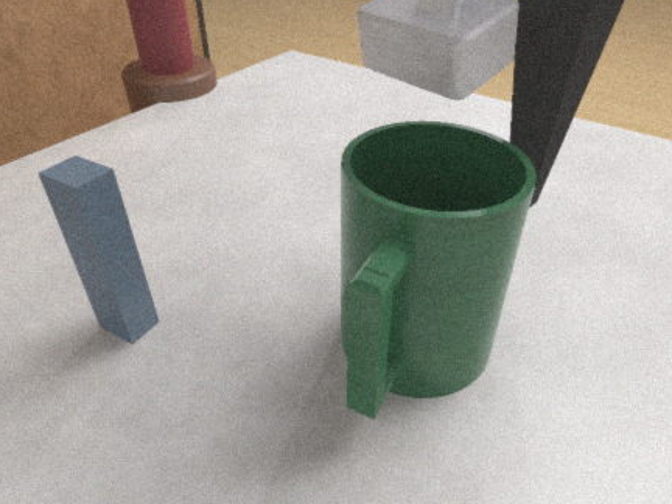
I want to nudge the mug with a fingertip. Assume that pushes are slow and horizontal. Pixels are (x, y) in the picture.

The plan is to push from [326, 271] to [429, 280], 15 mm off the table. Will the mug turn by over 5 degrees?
Yes

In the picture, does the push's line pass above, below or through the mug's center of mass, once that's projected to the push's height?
Above it

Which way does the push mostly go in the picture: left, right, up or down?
right
